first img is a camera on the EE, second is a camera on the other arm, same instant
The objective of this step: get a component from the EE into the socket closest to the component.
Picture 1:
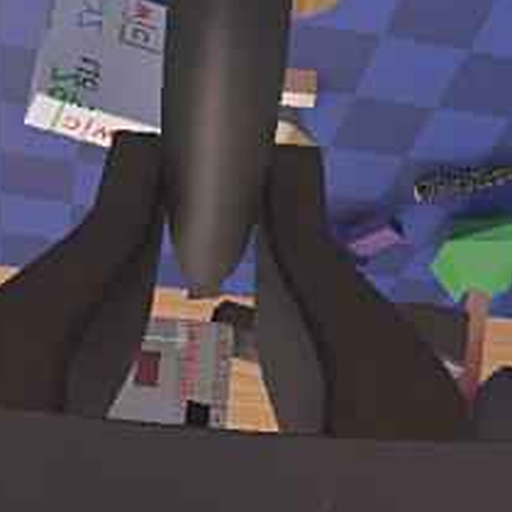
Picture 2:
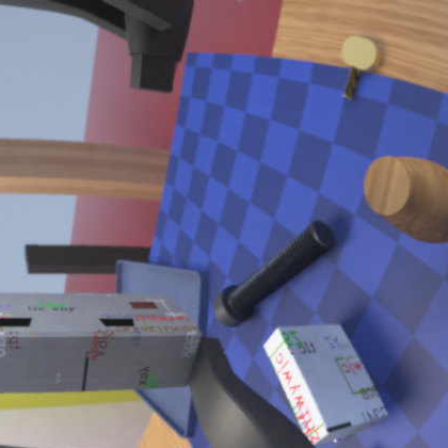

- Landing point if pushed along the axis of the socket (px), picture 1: (198, 415)
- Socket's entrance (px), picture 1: (196, 423)
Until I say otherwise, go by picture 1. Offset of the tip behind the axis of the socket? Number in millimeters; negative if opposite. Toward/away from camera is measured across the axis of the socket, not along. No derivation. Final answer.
+1.7
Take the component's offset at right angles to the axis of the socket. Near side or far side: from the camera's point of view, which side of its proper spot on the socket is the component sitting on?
Far side
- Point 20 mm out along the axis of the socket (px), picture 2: (127, 252)
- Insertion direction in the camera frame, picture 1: [-0.04, 0.64, 0.77]
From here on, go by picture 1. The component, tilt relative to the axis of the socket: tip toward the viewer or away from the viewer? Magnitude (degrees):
0.8° away
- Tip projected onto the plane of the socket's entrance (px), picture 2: (124, 322)
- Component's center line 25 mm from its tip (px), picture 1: (214, 176)
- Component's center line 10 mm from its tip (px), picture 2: (155, 51)
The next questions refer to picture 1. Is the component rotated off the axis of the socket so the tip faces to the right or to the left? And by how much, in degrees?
1.0° left
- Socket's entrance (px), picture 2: (117, 322)
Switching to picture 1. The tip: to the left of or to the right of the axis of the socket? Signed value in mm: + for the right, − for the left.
+0.4
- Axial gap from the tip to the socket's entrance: 61.2 mm
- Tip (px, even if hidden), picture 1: (206, 272)
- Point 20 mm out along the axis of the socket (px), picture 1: (198, 387)
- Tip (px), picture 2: (152, 90)
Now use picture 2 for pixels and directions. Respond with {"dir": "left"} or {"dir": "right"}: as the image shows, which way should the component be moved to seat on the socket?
{"dir": "left"}
